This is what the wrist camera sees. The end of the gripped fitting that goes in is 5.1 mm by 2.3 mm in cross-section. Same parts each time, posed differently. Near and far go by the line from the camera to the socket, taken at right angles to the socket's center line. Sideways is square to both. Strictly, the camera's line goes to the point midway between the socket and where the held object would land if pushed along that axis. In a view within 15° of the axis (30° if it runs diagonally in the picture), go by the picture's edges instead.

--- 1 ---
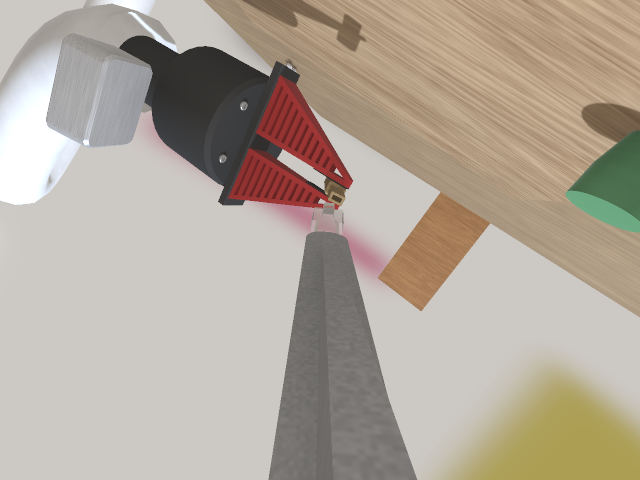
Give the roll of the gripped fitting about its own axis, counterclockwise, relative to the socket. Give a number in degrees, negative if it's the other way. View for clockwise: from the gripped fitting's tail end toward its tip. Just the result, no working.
+21
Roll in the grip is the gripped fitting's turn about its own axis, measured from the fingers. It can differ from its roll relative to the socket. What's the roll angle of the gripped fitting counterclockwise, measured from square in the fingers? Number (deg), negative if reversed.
0
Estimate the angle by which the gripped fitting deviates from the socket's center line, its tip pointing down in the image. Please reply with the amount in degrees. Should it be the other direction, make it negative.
+1
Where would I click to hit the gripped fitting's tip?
(329, 204)
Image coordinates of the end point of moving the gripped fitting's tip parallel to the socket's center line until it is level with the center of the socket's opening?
(328, 195)

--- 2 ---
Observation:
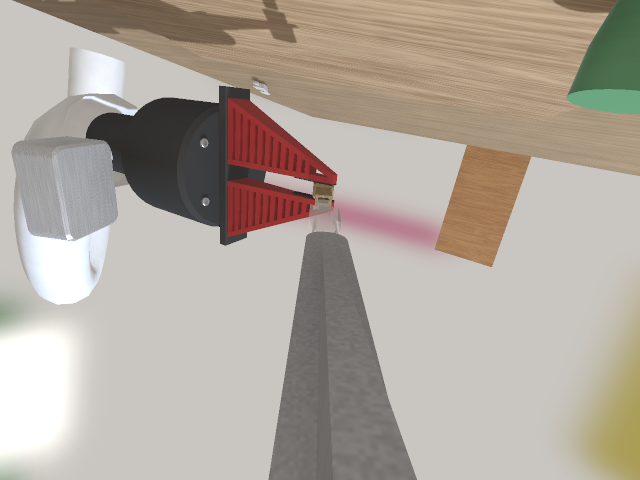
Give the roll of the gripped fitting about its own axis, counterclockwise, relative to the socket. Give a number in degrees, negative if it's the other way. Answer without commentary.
0
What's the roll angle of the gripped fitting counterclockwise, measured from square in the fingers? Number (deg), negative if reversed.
0
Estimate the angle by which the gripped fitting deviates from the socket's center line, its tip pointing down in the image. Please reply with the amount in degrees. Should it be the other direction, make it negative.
0
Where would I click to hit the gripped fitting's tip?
(323, 201)
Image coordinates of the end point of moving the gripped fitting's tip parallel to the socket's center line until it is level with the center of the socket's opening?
(323, 200)

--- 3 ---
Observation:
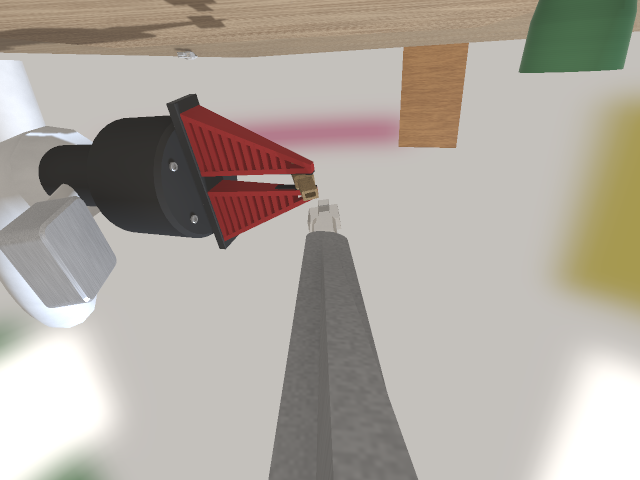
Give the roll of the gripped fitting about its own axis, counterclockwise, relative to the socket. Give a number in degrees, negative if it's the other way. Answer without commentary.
0
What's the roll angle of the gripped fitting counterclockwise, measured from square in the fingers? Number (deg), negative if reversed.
+14
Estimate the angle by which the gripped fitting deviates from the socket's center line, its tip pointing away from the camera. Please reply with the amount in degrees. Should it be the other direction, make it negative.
+15
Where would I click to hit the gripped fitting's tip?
(323, 201)
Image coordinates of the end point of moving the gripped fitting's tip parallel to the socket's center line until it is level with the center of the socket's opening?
(318, 191)

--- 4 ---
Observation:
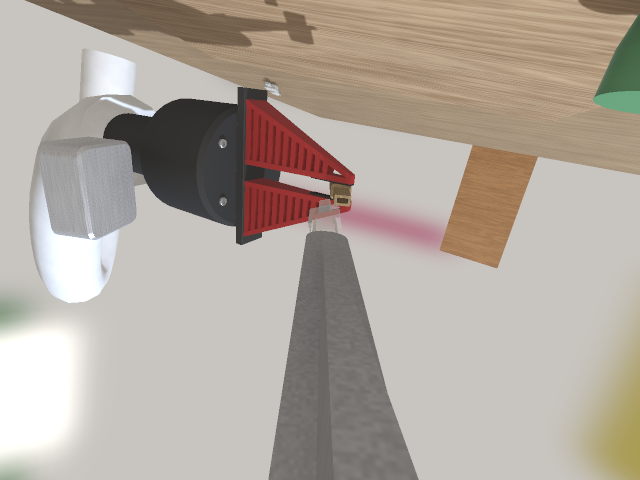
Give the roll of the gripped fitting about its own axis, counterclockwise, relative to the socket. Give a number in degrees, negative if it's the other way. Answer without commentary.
+17
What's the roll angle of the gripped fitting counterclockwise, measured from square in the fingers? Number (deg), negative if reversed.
+17
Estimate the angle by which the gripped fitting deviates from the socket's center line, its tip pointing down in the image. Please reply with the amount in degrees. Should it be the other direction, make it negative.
0
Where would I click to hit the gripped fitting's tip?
(325, 201)
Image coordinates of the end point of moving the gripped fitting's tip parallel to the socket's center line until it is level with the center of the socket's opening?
(324, 199)
